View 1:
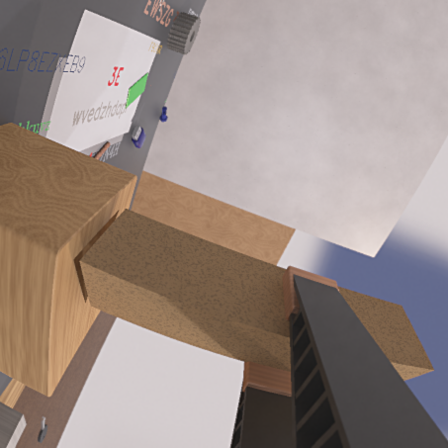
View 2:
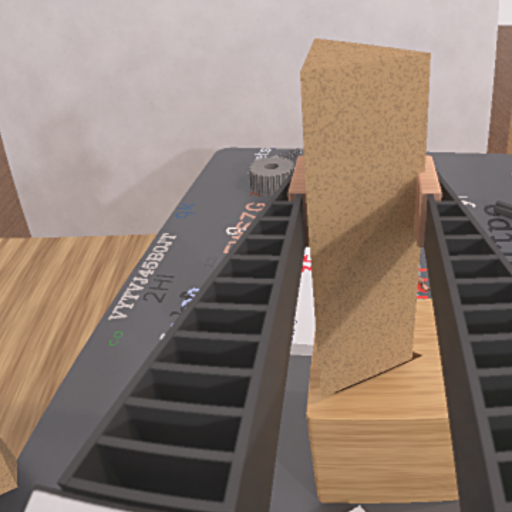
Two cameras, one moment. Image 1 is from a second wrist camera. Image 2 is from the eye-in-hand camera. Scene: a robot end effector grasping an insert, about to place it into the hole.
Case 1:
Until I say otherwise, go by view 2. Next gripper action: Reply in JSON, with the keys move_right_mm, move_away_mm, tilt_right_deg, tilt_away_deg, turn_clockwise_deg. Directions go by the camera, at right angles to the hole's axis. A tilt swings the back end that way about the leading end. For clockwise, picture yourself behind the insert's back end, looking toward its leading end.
{"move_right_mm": 4.9, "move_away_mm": 5.3, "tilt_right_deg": 0, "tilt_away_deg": 0, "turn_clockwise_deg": 0}
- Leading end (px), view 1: [99, 258]
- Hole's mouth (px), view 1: [93, 257]
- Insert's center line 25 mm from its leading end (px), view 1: [166, 286]
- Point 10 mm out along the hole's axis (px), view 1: [118, 268]
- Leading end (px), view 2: [353, 359]
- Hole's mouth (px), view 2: [365, 356]
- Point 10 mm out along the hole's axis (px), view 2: [365, 338]
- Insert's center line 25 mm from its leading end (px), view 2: [352, 312]
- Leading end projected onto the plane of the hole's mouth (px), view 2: [353, 365]
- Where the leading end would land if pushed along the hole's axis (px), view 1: [89, 254]

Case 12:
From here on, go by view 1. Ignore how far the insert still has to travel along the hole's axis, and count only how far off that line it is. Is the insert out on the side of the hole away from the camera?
No
